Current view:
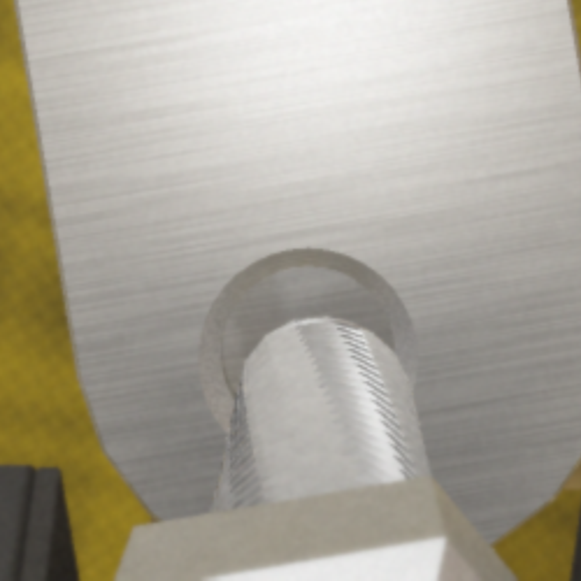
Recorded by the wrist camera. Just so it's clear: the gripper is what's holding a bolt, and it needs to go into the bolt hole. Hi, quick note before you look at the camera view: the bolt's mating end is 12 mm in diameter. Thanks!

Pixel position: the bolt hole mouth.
(308, 358)
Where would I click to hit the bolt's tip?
(323, 402)
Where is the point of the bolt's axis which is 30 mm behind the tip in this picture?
(324, 546)
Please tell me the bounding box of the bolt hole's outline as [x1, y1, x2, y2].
[219, 270, 396, 447]
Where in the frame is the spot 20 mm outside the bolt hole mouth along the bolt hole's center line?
(305, 425)
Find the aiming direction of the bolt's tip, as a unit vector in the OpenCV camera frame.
[0.00, 0.02, 1.00]
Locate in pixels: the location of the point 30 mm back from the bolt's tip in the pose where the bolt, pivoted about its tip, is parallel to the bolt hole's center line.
(324, 546)
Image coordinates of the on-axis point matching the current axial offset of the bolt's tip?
(306, 400)
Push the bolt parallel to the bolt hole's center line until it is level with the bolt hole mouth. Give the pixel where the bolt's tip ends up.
(323, 359)
